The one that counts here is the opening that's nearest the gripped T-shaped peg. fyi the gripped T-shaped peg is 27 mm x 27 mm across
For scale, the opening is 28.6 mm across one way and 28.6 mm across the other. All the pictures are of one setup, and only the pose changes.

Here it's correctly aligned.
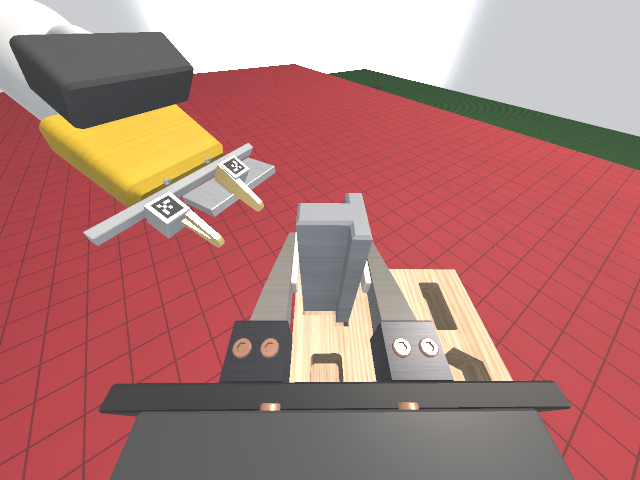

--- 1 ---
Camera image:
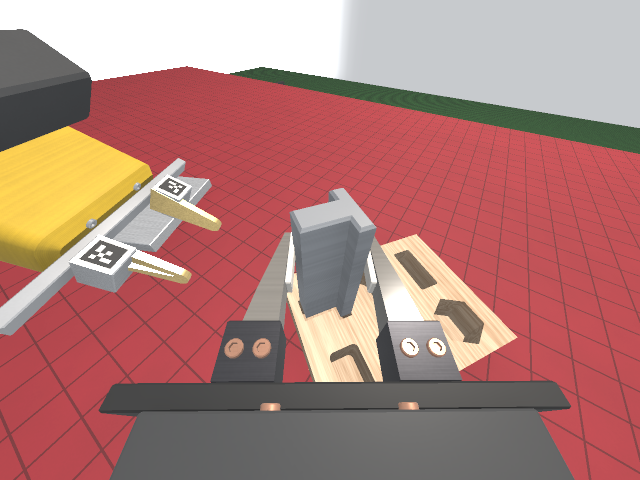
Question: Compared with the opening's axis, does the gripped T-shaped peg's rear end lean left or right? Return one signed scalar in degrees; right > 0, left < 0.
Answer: 0

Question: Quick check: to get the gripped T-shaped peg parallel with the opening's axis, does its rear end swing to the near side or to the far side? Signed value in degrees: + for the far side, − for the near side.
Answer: 0

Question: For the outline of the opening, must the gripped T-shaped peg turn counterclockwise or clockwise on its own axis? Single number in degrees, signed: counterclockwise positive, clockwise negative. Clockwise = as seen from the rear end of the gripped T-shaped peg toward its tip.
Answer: 0

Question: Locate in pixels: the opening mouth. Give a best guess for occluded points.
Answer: x=322, y=302

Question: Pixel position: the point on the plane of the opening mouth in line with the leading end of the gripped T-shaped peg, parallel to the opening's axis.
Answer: x=322, y=302

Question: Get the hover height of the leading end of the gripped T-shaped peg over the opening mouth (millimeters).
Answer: 0

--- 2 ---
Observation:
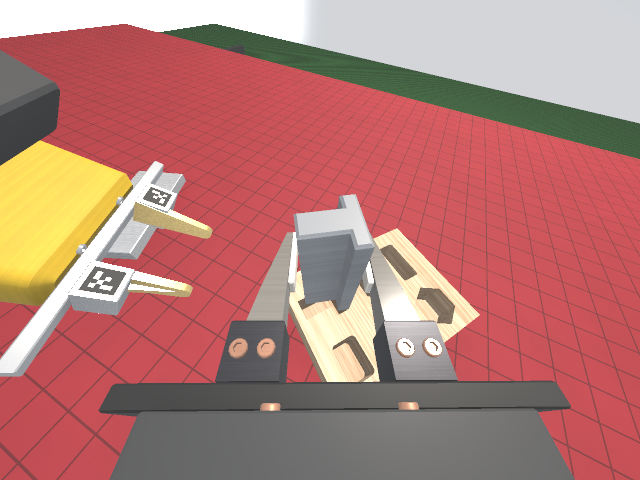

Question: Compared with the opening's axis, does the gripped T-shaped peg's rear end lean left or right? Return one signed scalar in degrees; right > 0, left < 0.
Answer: -3

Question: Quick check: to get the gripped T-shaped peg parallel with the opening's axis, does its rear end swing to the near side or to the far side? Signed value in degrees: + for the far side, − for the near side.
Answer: +4

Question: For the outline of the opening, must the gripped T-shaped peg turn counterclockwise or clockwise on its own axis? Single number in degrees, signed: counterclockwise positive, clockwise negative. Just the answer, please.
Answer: +20

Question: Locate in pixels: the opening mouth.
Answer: x=320, y=301

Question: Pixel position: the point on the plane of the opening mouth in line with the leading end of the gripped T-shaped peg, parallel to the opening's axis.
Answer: x=323, y=298

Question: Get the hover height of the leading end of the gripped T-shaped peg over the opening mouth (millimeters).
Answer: 11

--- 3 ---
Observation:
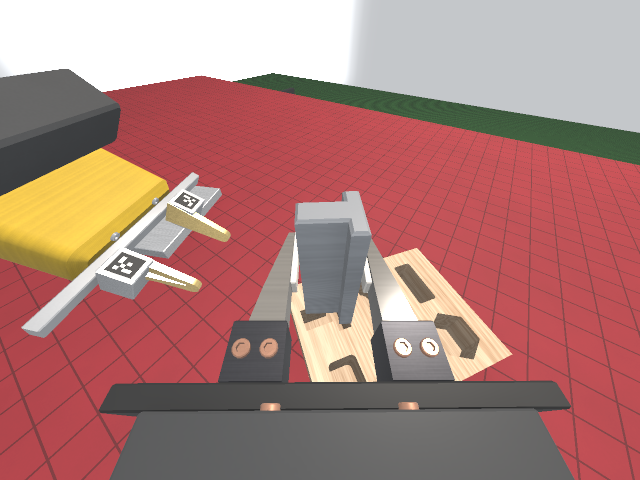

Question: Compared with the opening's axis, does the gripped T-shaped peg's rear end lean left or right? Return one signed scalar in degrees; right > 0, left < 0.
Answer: -1

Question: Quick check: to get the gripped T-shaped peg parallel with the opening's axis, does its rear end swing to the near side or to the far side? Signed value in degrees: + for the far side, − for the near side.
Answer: -1

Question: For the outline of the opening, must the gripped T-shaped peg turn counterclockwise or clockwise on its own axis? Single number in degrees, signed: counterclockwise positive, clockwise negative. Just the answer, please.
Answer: +18

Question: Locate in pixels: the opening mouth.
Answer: x=323, y=313

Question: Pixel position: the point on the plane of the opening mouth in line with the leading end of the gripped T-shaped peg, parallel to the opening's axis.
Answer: x=326, y=312

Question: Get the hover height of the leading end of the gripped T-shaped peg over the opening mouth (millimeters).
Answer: 12

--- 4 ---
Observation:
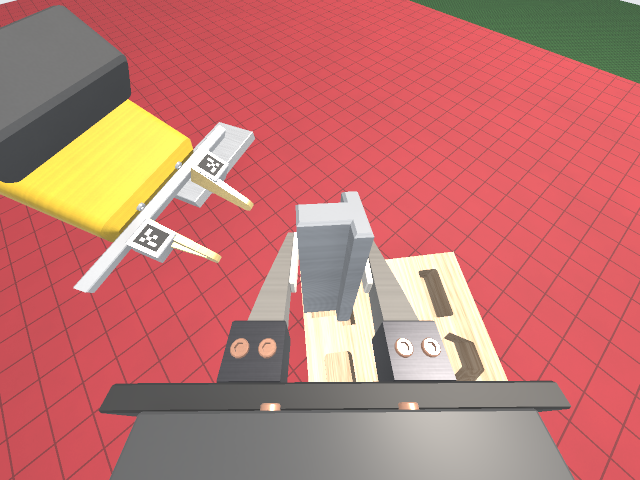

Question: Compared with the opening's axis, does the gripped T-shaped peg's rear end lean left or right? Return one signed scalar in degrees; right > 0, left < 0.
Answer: +2

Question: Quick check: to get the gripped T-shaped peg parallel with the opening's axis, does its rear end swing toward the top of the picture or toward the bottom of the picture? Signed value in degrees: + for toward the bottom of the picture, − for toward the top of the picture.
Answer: +17

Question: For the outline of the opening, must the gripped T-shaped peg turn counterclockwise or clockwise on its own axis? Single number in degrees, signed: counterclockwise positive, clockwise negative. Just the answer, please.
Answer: +1

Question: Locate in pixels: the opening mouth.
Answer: x=331, y=304

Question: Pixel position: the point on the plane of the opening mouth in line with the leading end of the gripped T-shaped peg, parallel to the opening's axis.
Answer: x=324, y=305

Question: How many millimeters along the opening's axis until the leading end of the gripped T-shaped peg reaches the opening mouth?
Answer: Unclear from nearly end-on: about 9 to 25 mm. A look from the side would settle it.

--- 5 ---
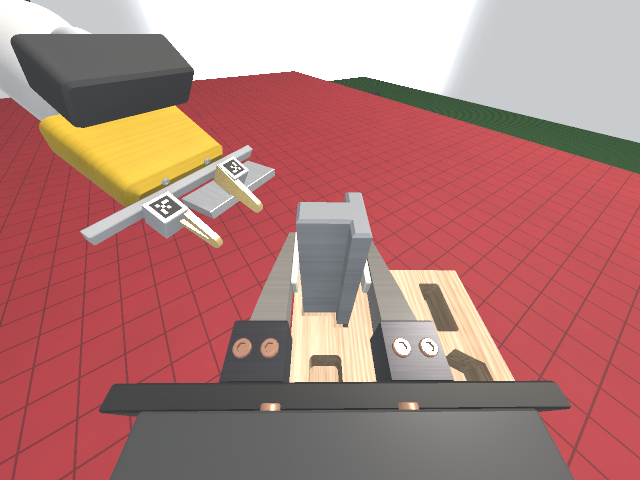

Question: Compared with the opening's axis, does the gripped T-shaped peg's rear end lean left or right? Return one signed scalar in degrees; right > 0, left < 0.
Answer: 0

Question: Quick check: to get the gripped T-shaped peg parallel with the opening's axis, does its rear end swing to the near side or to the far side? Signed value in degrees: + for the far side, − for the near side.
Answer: 0

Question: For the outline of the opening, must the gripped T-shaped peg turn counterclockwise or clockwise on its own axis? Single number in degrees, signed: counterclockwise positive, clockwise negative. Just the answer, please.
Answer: 0

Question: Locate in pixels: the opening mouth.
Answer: x=324, y=305

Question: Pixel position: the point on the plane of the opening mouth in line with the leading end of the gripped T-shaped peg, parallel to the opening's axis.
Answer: x=325, y=304

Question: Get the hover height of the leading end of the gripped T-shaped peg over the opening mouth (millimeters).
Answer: 2
